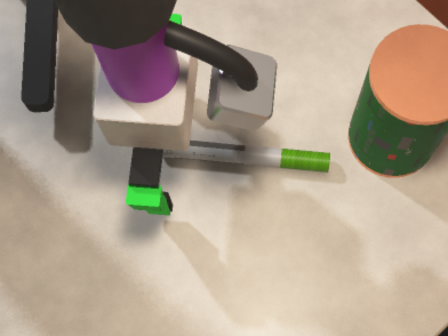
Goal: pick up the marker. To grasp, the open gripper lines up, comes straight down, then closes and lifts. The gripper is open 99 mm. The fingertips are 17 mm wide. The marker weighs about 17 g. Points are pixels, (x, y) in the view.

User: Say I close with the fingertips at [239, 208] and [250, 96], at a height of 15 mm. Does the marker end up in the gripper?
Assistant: No.
